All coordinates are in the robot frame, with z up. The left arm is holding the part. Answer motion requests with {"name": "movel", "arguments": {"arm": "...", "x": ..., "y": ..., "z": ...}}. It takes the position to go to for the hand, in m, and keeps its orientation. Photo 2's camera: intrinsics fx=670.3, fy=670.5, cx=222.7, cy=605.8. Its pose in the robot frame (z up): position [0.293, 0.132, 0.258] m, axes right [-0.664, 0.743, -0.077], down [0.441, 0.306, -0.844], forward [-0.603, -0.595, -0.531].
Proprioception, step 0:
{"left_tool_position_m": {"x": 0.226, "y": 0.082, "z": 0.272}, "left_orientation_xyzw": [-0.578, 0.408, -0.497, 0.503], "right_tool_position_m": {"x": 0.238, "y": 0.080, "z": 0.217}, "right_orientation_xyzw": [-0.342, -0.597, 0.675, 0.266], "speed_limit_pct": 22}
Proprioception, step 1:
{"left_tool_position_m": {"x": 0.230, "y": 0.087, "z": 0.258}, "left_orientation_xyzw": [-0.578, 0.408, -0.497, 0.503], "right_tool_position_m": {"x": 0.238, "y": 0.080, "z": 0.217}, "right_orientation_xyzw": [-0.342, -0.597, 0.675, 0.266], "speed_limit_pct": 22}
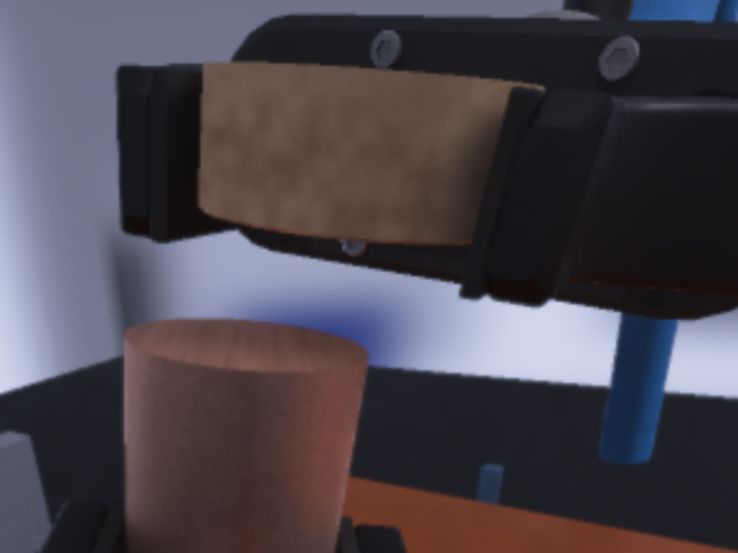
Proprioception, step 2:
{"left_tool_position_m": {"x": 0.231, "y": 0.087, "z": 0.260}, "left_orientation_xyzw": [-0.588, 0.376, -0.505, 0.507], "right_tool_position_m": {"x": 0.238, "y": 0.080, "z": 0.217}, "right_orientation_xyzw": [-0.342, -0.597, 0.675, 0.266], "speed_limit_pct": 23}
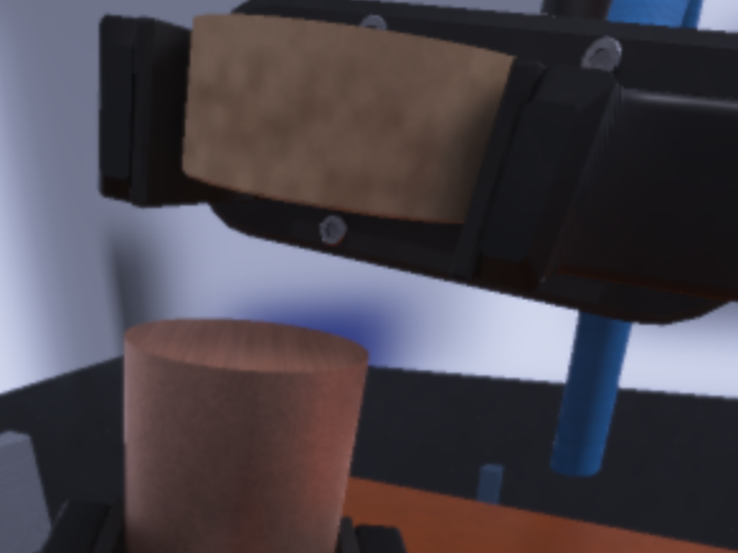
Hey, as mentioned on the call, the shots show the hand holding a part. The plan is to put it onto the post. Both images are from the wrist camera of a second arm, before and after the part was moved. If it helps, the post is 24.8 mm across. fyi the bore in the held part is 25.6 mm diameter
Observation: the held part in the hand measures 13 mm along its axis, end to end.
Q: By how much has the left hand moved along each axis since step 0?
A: {"x": 0.005, "y": 0.005, "z": -0.012}
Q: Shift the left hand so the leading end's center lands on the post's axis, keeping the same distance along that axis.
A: {"name": "movel", "arguments": {"arm": "left", "x": 0.249, "y": 0.091, "z": 0.261}}
